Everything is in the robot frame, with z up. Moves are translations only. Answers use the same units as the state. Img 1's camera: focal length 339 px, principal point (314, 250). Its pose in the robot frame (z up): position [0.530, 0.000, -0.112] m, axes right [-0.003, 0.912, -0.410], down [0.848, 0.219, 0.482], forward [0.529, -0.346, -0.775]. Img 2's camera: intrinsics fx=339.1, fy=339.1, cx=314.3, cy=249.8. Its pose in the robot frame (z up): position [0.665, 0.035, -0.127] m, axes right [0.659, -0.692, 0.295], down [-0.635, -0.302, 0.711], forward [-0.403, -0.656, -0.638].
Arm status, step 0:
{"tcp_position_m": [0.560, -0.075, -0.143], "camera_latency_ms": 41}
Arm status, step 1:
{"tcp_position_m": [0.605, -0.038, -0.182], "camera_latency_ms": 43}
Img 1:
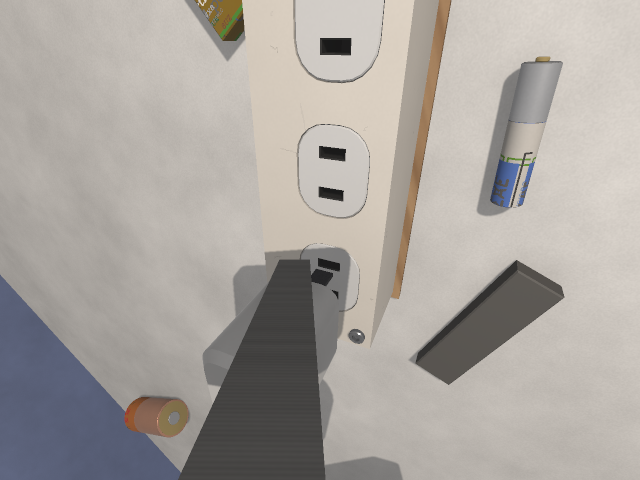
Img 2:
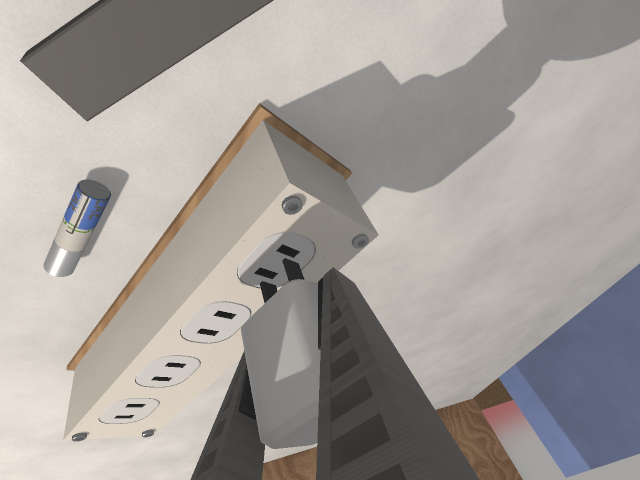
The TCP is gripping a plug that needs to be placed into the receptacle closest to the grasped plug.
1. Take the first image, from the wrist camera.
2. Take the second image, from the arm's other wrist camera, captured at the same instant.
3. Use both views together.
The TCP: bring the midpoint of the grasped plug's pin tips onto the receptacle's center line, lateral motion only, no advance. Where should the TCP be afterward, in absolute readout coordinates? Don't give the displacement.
[0.605, -0.038, -0.182]
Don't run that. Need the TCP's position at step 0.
[0.560, -0.075, -0.143]
